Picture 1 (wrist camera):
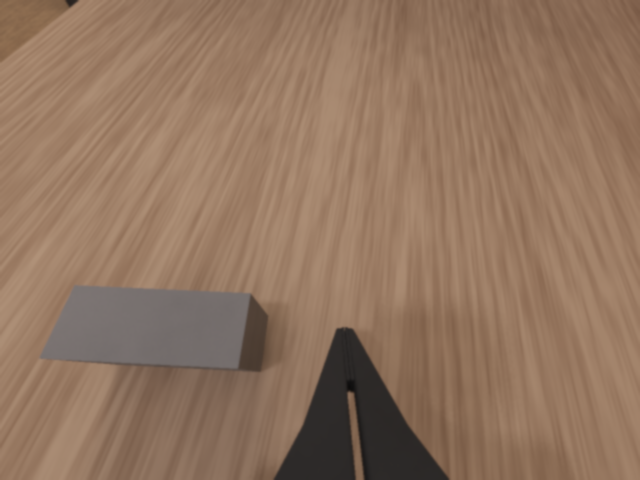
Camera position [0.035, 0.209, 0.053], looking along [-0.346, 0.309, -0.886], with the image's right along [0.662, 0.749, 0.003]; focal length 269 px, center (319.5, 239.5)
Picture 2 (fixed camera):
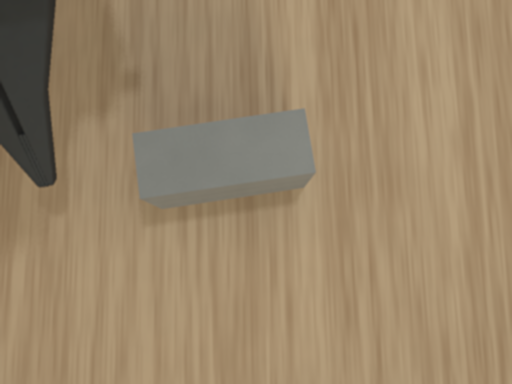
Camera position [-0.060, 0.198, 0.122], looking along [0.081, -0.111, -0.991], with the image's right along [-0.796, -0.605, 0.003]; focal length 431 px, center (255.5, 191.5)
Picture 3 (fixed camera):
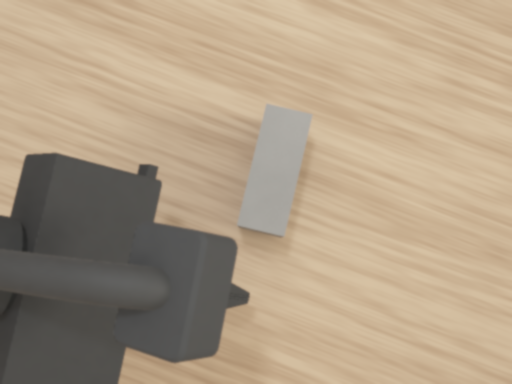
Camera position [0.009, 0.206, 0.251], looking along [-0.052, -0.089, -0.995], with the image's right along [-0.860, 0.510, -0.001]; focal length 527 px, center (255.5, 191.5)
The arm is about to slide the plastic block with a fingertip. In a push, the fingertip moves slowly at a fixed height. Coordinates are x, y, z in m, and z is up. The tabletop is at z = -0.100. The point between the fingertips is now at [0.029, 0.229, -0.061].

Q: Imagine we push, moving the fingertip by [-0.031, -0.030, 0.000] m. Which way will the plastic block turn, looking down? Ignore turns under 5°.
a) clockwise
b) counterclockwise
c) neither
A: c

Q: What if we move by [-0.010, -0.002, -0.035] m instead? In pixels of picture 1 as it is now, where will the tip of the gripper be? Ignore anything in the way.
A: [322, 331]

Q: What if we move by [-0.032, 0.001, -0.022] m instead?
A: [299, 291]

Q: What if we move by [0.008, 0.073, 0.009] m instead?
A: [475, 232]
